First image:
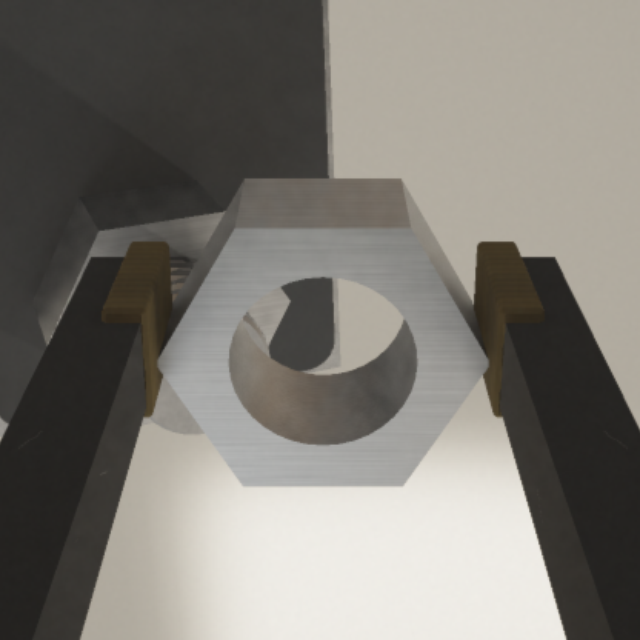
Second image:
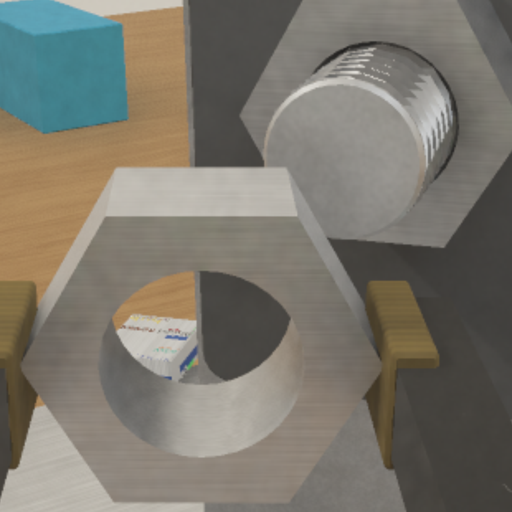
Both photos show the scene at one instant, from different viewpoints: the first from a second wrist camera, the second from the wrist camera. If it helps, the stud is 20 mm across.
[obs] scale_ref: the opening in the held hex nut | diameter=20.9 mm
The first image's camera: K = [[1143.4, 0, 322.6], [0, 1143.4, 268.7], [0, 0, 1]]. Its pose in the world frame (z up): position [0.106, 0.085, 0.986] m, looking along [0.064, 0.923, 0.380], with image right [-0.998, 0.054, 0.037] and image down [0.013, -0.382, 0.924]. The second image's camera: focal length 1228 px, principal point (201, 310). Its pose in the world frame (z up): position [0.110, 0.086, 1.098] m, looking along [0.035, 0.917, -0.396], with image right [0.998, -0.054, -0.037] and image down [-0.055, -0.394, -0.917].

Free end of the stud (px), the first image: (203, 373)
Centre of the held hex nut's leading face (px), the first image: (323, 300)
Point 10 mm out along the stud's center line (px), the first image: (224, 406)
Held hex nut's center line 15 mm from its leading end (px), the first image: (323, 355)
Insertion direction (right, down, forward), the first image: [-0.35, -0.34, 0.87]
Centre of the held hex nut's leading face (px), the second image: (201, 302)
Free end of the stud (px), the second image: (341, 162)
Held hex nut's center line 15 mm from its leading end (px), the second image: (201, 358)
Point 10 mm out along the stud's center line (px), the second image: (317, 188)
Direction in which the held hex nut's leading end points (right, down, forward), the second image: [0.00, -0.39, 0.92]
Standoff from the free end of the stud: 13 mm
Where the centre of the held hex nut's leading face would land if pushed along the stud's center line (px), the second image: (238, 262)
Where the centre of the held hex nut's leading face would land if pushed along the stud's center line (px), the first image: (288, 264)
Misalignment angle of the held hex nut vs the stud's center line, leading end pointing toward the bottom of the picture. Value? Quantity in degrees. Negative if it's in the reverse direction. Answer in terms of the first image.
-1
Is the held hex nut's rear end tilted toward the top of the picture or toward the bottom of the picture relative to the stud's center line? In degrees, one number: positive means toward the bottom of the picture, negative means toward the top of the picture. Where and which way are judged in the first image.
1
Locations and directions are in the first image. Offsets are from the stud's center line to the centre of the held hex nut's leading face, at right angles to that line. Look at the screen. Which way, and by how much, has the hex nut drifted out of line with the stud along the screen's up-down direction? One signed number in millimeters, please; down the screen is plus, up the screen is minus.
-14 mm
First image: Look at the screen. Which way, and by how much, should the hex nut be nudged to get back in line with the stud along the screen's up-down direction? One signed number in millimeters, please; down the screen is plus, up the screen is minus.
+14 mm
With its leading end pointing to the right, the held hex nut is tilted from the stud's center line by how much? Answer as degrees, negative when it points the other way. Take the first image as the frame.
20
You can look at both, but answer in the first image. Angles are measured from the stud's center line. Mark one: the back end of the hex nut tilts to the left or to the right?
left
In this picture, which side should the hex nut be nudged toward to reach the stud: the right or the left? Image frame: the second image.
It should be nudged toward the right.
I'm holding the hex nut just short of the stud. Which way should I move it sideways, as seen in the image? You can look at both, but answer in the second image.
Right.
